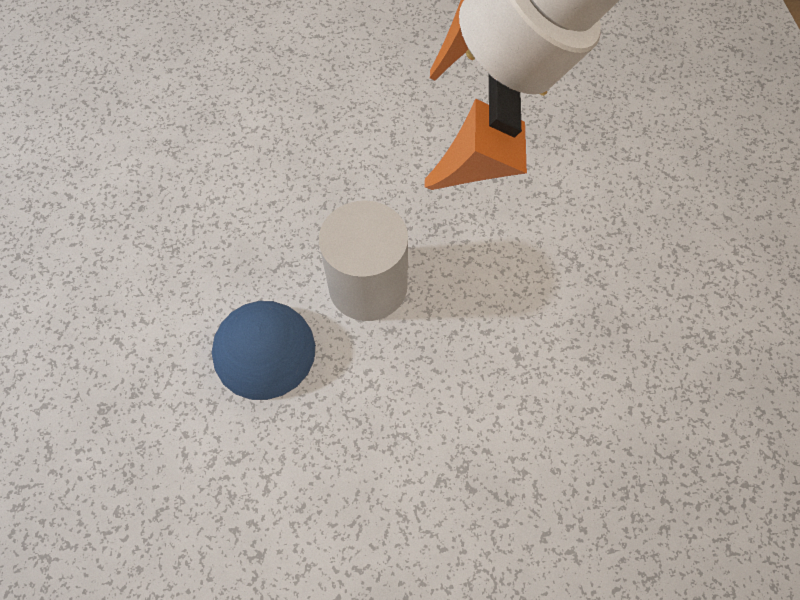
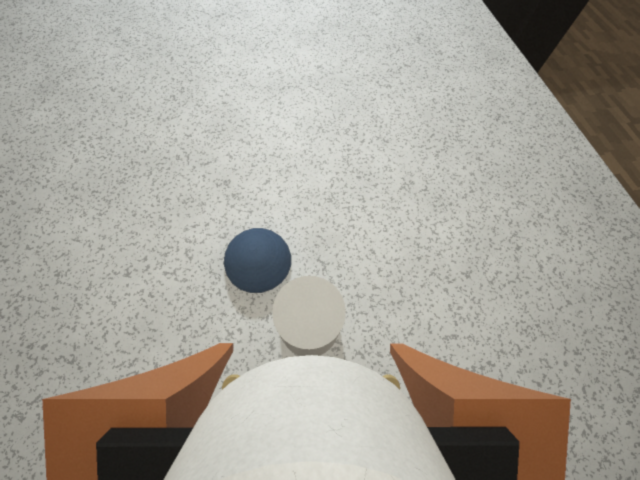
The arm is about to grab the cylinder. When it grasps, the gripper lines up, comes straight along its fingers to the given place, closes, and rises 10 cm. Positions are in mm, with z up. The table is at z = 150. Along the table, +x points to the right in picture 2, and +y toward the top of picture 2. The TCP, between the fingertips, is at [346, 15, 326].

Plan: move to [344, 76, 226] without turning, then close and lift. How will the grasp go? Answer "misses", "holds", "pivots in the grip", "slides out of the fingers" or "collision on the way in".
misses

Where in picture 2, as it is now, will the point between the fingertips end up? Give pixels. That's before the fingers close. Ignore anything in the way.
[310, 284]

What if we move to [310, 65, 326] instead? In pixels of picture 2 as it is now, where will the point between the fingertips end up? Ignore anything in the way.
[242, 243]

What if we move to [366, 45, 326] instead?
[353, 282]

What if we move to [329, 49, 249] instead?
[288, 309]

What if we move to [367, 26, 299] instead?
[350, 331]
